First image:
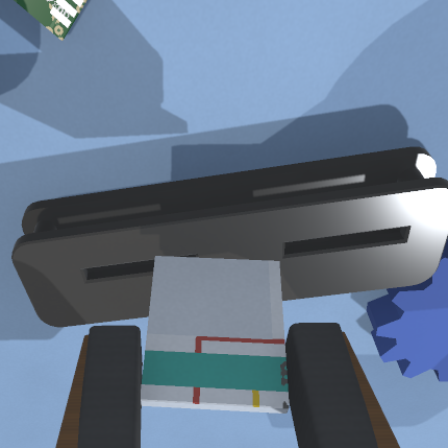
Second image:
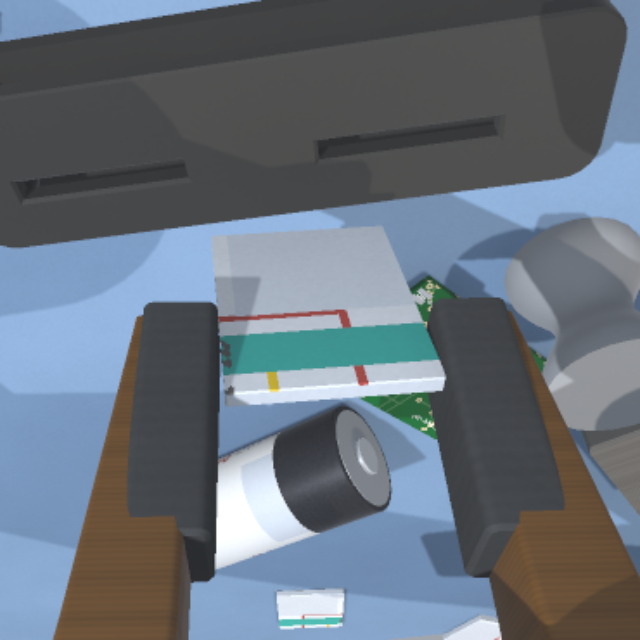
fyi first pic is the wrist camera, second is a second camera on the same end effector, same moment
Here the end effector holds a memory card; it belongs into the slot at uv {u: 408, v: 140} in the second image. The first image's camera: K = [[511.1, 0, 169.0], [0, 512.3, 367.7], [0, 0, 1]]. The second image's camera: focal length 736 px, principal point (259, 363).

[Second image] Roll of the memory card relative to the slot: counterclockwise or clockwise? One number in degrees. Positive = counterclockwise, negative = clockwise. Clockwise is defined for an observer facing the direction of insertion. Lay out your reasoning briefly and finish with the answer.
Across its leading end, its midline runs from (211, 241) to (381, 231)
Matched to the slot, that would run from (213, 252) to (381, 220)
So it's rolled about 8° clockwise
Answer: -8
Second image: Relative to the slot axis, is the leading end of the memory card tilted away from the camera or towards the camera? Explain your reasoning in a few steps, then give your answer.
Leading end at (297, 236)
30 mm back along its center line: (333, 380)
If it were straight, that would be at (310, 409)
The difference has a component of 22.1 px towards the camera
At about 5.44 px/mm, that's 22.1 / 5.44 = 4.1 mm
Its tail end leans asin(4.1 / 30) = 8° that way, so its leading end points away from the camera
Answer: Away
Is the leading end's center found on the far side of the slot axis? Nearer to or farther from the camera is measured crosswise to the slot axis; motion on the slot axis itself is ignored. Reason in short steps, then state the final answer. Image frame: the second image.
The second image: leading end at (297, 236), slot at (408, 140)
The first image: leading end at (216, 261), slot at (139, 268)
Let g be the gap along the axis, d the offset away from the second image's camera, and s the offset to the right in the second image
s ≈ -17.2 mm
In the second image it looks 7.9 mm out along the axis: 0.58 g + 0.81 d + 0.11 s = 7.9
In the first image it looks -2.2 mm out along the axis: 0.62 g - 0.75 d + 0.23 s = -2.2
Solving: g = 9.4 mm, d = 5.4 mm
Answer: Yes
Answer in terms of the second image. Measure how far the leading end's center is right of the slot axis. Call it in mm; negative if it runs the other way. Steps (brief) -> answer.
Leading end at (297, 236), slot at (408, 140)
Gap along the axis ≈ 9.5 mm
Pushed straight in, it lands at (293, 194)
Its miss has a component of 121.4 px left
Scale that way ≈ 7.04 px/mm
Offset = 121.4 / 7.04 = 17.2 mm
Answer: -17.2
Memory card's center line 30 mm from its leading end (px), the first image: (213, 396)
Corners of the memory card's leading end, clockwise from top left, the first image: (155, 255), (279, 260), (277, 267), (155, 262)
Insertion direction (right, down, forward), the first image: [-0.01, -0.76, 0.65]
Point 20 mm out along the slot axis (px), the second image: (432, 234)
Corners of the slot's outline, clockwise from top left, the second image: (317, 142), (501, 117), (499, 137), (319, 161)
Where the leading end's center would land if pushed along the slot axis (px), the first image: (213, 233)
